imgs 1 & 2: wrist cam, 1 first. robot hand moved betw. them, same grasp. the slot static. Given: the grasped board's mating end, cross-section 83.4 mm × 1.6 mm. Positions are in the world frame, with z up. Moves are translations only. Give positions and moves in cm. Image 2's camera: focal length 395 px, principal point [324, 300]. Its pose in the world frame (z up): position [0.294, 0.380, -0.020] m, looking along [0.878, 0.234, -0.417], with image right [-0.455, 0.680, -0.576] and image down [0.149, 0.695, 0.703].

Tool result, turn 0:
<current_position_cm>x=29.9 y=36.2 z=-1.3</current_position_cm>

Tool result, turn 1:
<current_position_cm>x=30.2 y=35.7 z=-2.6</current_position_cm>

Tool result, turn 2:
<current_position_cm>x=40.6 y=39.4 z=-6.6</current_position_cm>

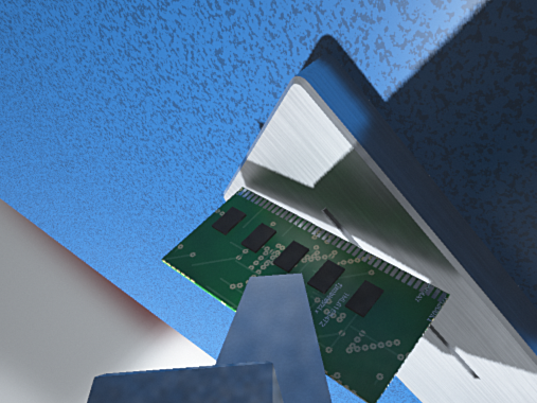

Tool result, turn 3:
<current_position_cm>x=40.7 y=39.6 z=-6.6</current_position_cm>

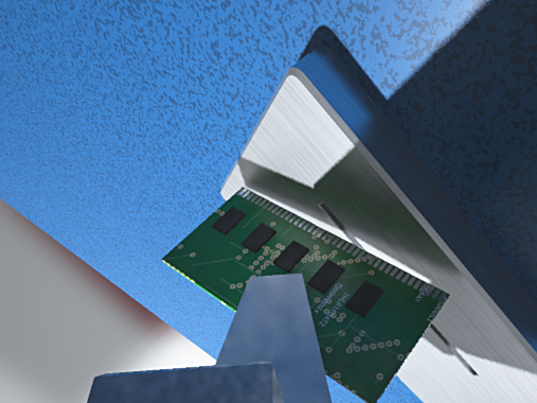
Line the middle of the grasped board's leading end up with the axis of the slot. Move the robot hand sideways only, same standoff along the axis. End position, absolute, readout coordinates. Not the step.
x=40.5 y=42.8 z=-6.6
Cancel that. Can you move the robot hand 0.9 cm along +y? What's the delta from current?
x=0.0 y=0.9 z=0.0
